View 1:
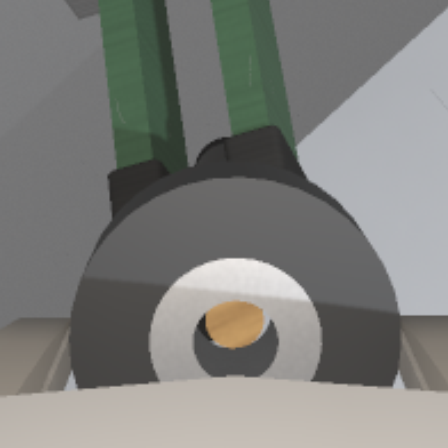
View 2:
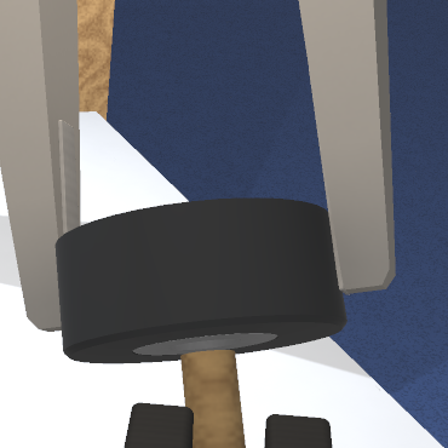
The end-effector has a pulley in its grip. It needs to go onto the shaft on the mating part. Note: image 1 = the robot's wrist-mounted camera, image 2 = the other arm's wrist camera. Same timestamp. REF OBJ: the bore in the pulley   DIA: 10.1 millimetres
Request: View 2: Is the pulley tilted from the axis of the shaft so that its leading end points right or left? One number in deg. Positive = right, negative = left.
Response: 1
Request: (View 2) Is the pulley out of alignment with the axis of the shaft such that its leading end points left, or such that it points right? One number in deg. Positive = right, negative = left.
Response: 1
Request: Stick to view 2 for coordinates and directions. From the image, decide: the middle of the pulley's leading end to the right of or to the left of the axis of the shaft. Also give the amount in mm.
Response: Left, 0.2 mm
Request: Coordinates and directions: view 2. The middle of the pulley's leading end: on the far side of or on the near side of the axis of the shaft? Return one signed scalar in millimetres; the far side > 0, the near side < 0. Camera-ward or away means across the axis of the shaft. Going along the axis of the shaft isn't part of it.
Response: -1.6
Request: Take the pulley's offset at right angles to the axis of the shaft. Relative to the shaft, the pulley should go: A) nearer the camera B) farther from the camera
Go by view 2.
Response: B
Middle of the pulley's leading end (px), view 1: (232, 310)
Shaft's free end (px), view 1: (234, 320)
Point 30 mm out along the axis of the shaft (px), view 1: (237, 394)
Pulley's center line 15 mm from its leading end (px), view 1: (235, 341)
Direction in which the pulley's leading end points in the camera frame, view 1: [-0.02, -0.22, 0.98]
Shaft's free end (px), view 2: (207, 353)
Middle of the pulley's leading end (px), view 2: (205, 344)
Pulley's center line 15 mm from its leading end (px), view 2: (192, 238)
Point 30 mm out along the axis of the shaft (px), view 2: (186, 148)
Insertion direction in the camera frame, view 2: [0.08, 0.94, -0.33]
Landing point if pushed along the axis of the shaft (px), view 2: (205, 352)
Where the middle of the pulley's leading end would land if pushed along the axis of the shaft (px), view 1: (232, 308)
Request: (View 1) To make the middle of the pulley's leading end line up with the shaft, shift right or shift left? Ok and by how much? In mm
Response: Right, 0.2 mm
